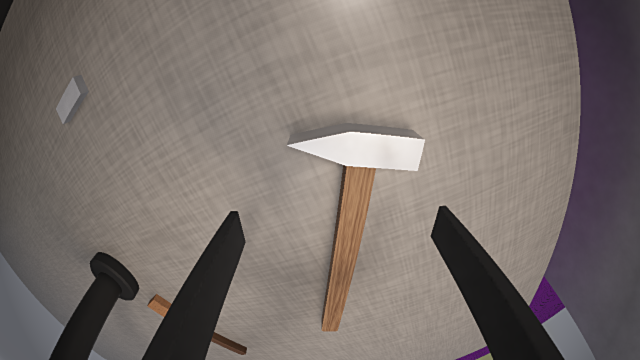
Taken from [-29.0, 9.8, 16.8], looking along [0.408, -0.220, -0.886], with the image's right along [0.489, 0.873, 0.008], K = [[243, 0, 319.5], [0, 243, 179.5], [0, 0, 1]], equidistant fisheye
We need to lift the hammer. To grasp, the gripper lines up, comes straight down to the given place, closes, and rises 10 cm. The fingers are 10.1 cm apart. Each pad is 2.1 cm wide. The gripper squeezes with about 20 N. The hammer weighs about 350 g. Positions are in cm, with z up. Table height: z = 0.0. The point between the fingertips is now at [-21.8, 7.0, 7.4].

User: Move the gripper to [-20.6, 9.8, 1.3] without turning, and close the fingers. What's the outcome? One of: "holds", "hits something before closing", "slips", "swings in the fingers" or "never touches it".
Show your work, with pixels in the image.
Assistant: Open fingertips: [305, 171] and [438, 169]
Their height above the table: 1.3 cm
Way in: clear.
The fingers overlap it by 1.0 cm from their tips.
Width at the pads: 5.6 cm
Once gripped, the pads press on it about 5° from head-on.
Weight: about 350 g
Center of mass: [362, 169], 0.8 cm horizontally from the middle of where it's gripped
The pads can hold that.
Answer: holds
